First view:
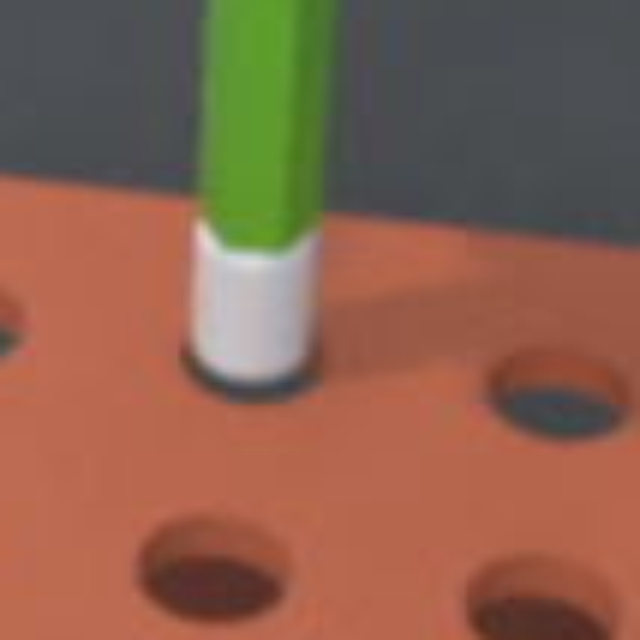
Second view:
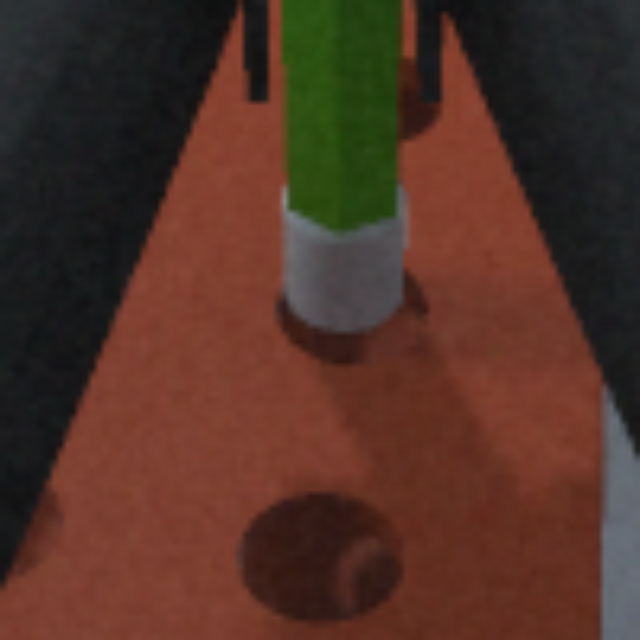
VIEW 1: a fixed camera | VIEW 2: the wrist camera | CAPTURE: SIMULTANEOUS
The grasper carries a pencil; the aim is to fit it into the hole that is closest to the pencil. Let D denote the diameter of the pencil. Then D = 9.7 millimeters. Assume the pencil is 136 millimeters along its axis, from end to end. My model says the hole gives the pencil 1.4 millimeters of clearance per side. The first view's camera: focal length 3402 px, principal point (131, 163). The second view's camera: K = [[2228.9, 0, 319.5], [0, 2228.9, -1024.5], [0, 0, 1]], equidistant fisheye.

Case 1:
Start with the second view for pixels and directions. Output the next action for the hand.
It's lined up and straight, so guide it straight in.
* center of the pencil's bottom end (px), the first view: (249, 349)
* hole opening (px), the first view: (253, 357)
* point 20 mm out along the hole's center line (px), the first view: (265, 165)
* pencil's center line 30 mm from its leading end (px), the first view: (267, 56)
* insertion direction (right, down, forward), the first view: [-0.03, 0.80, 0.60]
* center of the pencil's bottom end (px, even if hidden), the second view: (344, 295)
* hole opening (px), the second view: (351, 308)
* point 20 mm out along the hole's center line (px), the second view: (354, 152)
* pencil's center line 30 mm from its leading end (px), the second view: (343, 47)
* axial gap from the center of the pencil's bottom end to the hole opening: 1.3 mm
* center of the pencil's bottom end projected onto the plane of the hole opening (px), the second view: (344, 305)
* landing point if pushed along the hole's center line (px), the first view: (248, 361)
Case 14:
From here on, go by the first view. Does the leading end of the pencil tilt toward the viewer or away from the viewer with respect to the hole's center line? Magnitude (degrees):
away, 1°
